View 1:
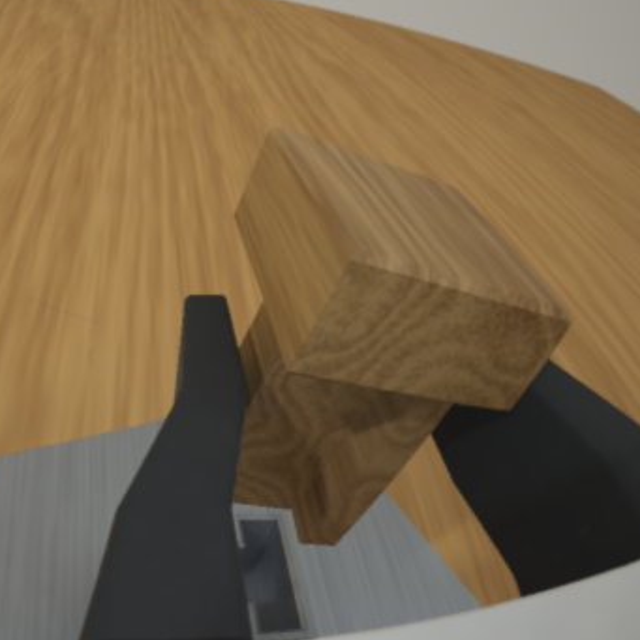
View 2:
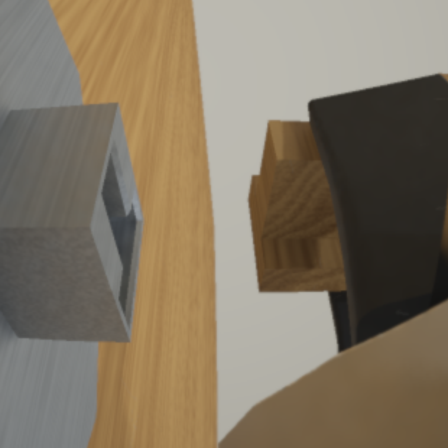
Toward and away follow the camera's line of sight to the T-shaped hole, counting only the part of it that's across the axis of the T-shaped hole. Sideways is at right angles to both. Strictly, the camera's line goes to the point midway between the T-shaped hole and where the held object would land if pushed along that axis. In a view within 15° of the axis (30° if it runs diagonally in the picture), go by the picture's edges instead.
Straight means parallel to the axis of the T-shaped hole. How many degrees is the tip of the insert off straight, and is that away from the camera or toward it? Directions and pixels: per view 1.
4.7°, toward the camera
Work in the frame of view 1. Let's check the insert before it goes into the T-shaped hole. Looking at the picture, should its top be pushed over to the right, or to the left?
Left
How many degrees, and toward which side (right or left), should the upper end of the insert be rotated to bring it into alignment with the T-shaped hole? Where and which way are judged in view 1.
7.1° to the left
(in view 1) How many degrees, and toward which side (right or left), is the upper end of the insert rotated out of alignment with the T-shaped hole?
7.1° to the right
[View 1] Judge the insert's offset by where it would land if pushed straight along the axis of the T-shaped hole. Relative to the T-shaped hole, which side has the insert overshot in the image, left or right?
Left
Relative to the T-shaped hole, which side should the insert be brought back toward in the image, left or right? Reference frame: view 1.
Right
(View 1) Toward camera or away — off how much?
1.6 mm away from the camera.
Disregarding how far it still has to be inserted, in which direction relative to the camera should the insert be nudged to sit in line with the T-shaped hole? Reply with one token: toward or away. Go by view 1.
toward
